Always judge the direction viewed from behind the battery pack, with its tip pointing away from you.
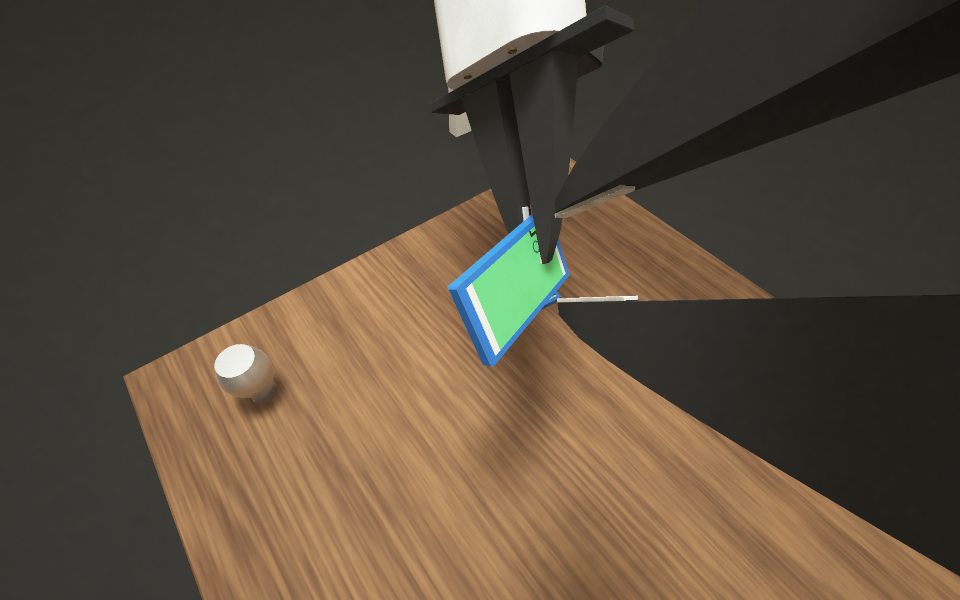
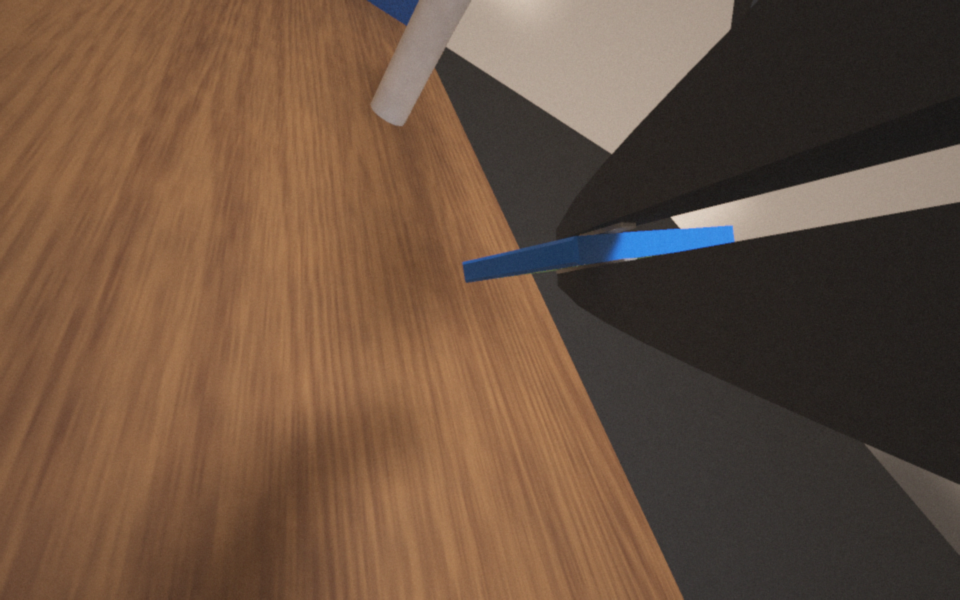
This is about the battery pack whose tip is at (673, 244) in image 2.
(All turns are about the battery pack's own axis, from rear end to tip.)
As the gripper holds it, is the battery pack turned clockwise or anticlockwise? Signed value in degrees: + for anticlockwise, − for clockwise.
2
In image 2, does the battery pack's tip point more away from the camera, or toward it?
away
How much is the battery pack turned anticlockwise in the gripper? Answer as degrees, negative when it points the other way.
2
